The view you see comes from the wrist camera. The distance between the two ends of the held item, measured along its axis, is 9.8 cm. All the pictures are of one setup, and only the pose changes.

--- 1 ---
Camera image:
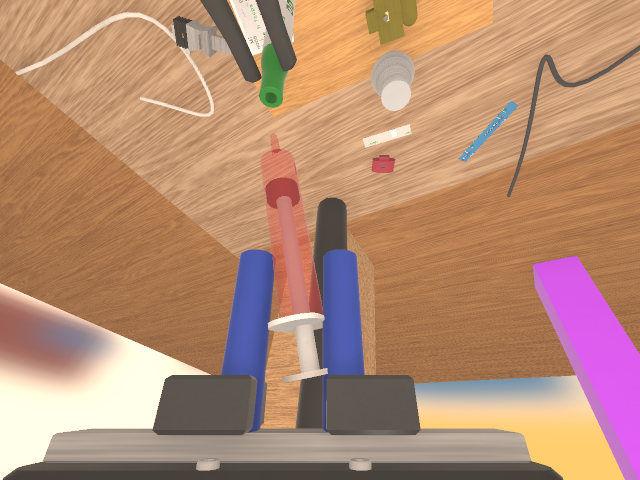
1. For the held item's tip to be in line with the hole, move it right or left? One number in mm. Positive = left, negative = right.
3.2
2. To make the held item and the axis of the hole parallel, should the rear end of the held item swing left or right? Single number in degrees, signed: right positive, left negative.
-11
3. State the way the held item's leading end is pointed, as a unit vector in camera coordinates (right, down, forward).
[-0.19, -0.90, 0.40]

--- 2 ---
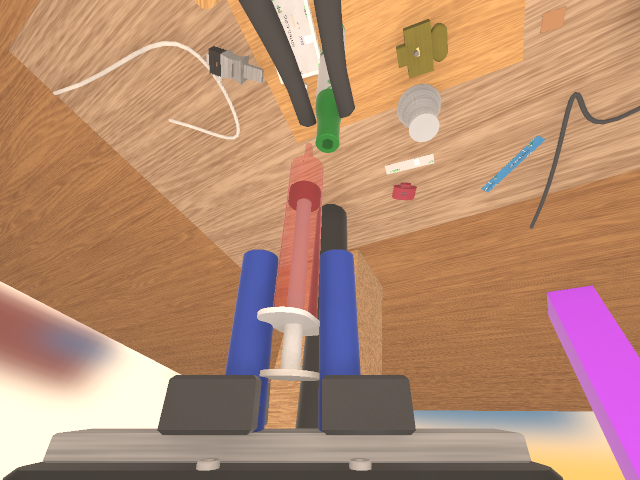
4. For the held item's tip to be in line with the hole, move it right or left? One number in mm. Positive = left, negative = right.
-8.4
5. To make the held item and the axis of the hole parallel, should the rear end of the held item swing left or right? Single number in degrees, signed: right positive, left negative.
-1
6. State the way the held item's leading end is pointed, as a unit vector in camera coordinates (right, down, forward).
[0.03, -0.86, 0.51]

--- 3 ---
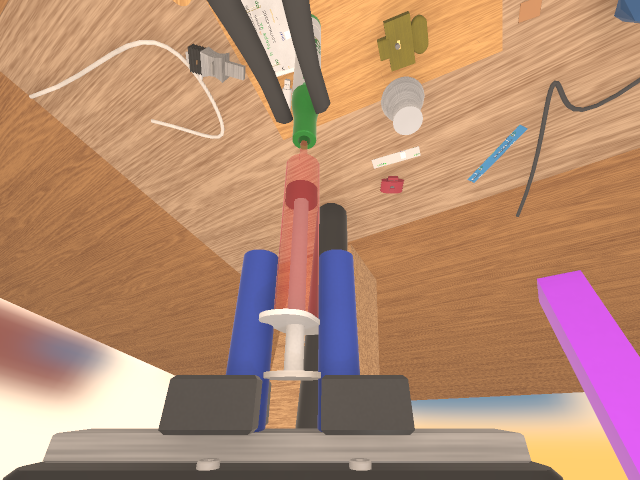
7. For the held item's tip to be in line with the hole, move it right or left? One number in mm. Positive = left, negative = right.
0.0
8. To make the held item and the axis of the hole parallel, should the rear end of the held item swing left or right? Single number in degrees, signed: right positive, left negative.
0
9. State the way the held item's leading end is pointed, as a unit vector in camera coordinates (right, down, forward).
[0.00, -0.87, 0.49]

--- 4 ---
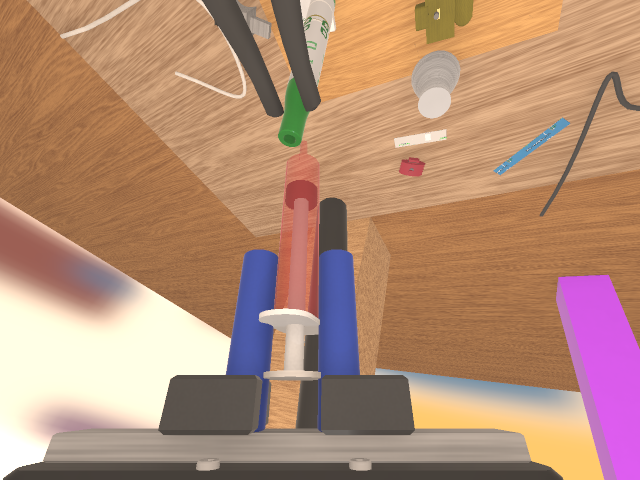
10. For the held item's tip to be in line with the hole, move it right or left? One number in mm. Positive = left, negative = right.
6.9
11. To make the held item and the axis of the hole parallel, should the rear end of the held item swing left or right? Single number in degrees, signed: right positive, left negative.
-6
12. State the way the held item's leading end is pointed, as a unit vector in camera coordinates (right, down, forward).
[0.00, -0.87, 0.49]

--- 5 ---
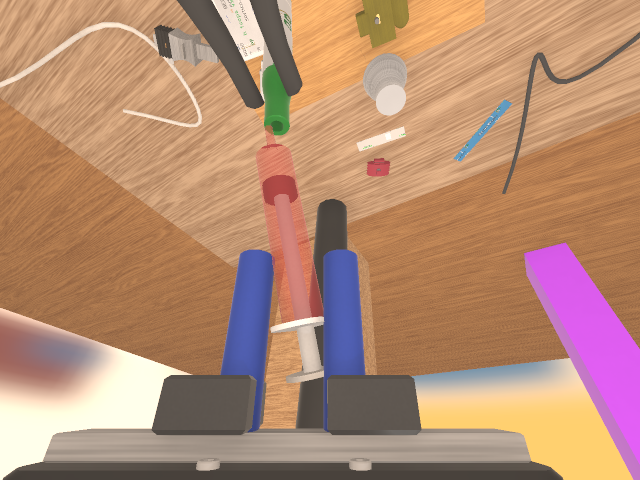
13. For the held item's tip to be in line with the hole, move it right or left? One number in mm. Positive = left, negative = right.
-3.5
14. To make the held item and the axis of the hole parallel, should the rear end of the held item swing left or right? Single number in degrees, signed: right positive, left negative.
-10
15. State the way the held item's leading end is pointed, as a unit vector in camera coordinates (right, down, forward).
[-0.21, -0.93, 0.32]

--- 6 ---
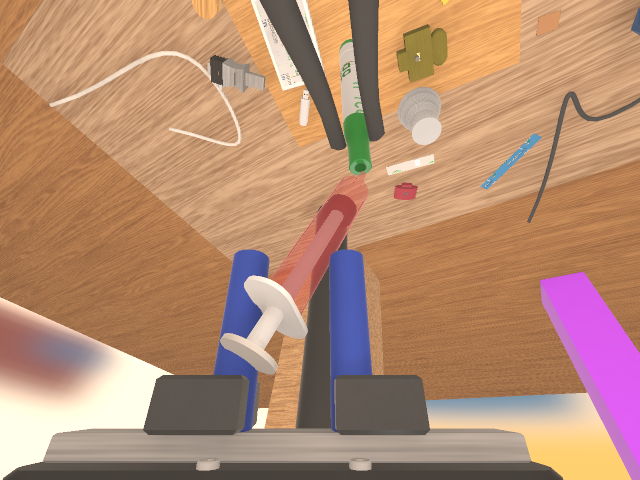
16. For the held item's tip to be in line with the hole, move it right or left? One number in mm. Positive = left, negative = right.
1.1
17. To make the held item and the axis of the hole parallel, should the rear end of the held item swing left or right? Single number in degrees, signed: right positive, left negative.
21
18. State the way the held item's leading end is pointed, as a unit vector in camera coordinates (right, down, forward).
[0.41, -0.66, 0.63]

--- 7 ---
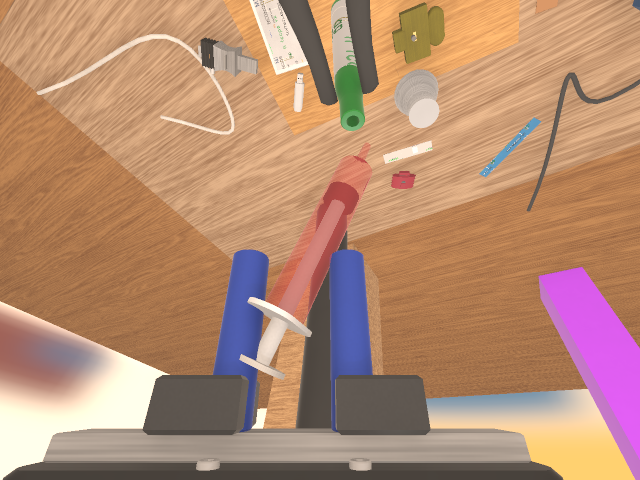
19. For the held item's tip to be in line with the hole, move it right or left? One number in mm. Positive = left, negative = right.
5.2
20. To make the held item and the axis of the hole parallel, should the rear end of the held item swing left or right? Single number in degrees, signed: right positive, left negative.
25
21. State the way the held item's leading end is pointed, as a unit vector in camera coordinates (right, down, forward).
[0.40, -0.82, 0.40]

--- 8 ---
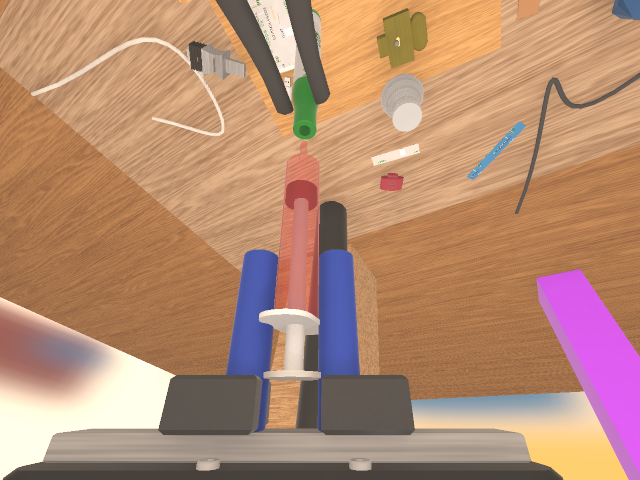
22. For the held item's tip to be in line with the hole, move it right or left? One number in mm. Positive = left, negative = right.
0.0
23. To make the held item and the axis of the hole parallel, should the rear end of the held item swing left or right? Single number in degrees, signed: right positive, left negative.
0
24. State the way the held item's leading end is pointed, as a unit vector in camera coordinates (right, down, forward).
[0.00, -0.87, 0.49]
